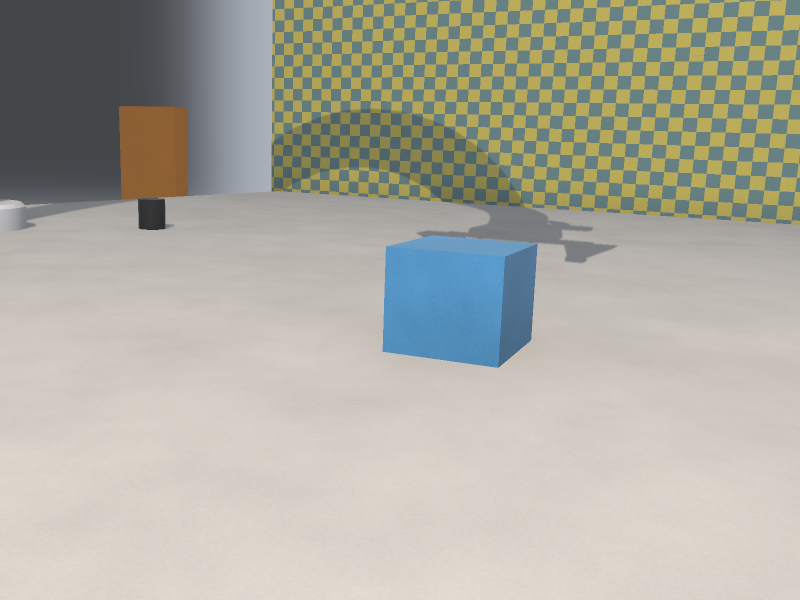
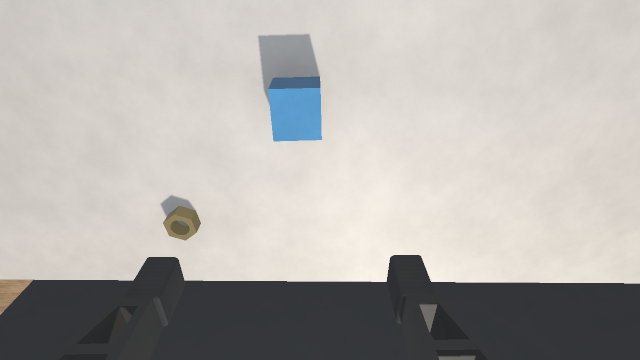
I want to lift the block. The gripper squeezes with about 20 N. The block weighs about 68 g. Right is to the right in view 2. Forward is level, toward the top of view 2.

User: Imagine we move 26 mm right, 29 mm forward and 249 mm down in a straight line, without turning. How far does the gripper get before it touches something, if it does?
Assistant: About 237 mm
